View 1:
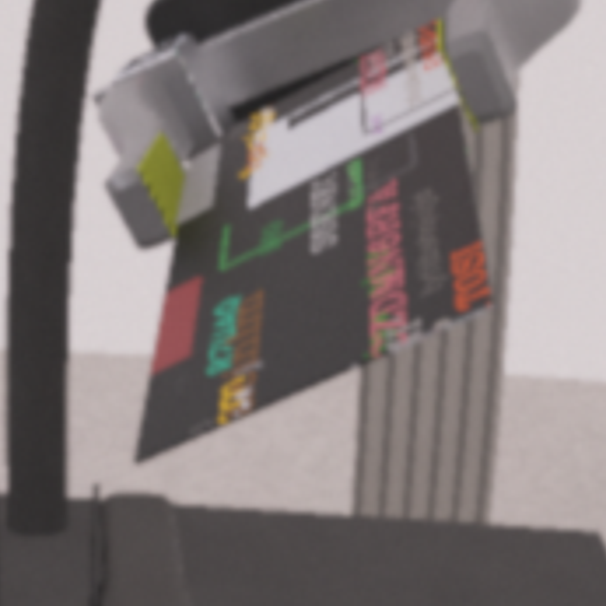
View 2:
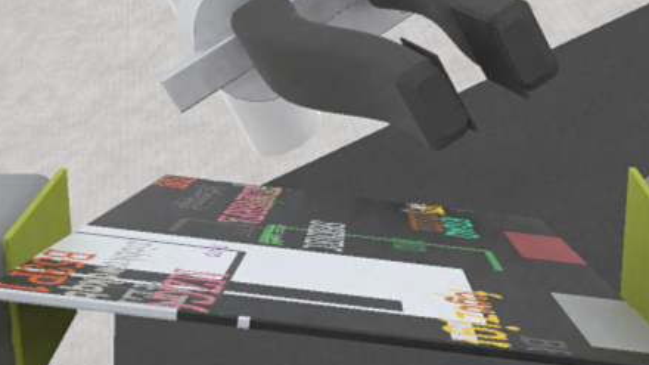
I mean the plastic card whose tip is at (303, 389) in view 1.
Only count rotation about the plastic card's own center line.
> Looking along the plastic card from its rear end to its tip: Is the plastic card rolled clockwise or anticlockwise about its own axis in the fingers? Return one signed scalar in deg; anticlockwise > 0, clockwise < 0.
-7
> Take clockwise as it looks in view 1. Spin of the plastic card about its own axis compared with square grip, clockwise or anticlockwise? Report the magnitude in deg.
7° anticlockwise
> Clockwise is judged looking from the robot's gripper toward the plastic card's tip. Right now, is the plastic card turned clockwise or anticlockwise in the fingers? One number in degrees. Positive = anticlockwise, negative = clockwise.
-7
